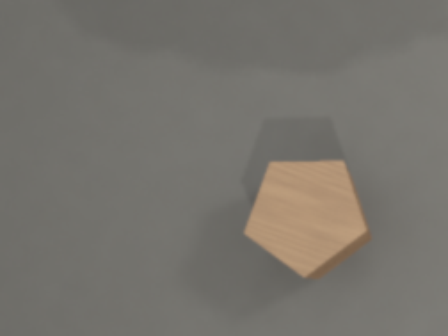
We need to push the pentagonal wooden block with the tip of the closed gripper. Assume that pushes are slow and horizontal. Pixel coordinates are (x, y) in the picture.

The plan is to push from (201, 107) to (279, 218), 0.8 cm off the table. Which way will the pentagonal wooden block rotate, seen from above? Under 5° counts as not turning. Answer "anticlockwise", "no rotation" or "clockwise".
anticlockwise
